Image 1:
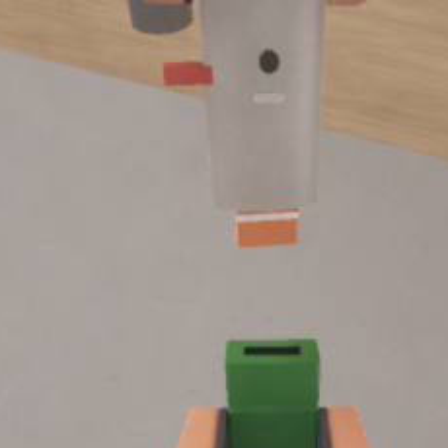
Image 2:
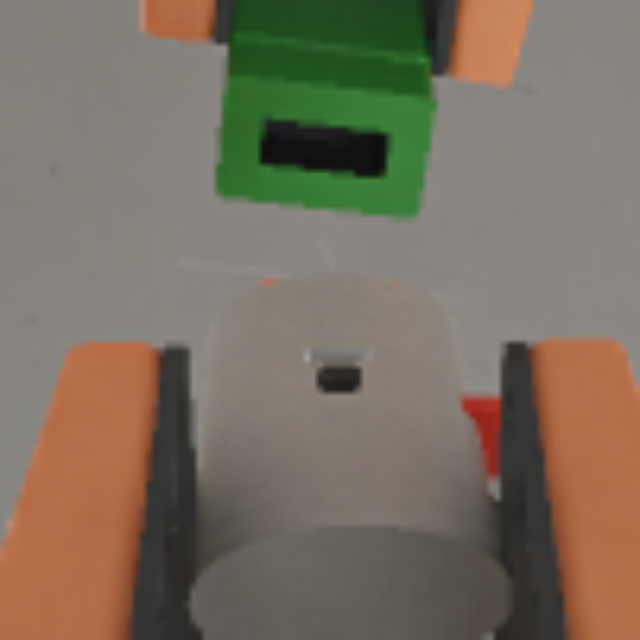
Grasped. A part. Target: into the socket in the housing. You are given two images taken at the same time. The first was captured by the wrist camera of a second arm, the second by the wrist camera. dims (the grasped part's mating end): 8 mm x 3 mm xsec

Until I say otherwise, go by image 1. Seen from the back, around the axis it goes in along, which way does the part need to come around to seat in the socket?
Clockwise
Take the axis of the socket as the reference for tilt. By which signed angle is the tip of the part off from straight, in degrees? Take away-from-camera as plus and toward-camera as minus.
+6°
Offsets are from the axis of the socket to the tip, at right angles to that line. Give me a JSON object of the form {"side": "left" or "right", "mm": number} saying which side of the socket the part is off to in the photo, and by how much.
{"side": "left", "mm": 0.7}
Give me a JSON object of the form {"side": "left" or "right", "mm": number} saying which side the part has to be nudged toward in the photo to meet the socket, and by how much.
{"side": "right", "mm": 0.7}
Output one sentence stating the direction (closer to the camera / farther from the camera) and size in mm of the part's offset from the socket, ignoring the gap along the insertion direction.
The part is 3.6 mm farther from the camera.
